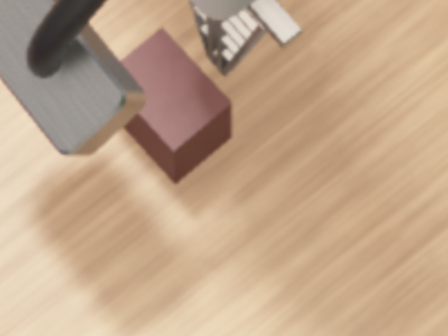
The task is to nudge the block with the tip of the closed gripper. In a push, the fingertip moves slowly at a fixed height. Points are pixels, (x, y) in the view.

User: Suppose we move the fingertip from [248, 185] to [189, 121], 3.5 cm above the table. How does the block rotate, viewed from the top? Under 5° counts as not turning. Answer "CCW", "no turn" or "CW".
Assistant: no turn
